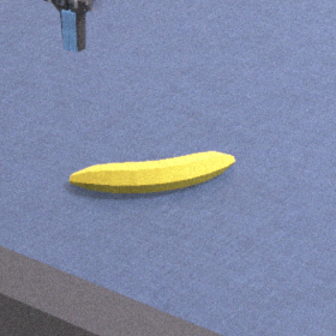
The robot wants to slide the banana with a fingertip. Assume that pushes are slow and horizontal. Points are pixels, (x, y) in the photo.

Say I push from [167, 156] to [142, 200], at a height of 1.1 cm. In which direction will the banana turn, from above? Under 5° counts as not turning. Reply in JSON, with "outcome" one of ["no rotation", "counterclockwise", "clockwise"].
{"outcome": "clockwise"}
